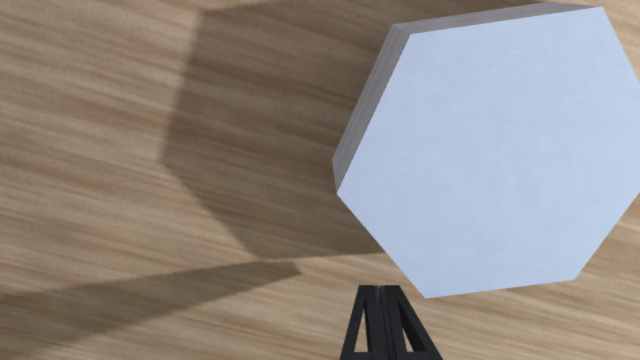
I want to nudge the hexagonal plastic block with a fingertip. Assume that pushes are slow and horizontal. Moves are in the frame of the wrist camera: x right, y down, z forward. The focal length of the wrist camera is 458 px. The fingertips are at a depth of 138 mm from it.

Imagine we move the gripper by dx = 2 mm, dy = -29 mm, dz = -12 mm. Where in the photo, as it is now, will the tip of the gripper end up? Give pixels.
(390, 196)

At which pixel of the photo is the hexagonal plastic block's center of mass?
(484, 154)

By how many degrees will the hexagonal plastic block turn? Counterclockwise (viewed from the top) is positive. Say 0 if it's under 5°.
-14

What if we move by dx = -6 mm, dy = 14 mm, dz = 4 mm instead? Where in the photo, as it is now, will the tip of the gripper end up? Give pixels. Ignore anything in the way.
(357, 331)

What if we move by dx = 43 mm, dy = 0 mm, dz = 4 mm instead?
(516, 287)
